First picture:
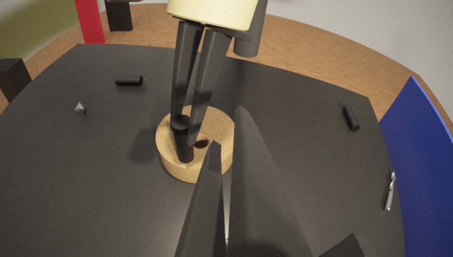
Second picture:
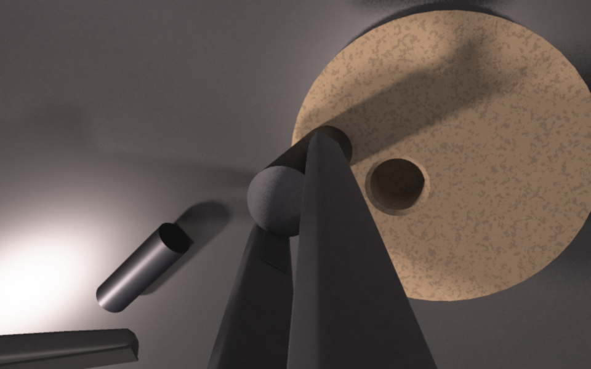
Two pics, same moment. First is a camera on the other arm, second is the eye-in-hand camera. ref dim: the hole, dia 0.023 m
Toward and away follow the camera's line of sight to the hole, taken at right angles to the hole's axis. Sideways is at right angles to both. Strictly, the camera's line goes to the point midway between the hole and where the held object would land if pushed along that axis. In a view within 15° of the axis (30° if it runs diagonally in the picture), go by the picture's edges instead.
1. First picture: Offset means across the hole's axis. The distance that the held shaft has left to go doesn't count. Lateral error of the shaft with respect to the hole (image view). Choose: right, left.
Left
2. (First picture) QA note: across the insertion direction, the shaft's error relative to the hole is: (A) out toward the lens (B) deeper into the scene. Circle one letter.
A
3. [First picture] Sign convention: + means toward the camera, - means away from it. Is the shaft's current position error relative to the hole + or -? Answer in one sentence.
The error is +.
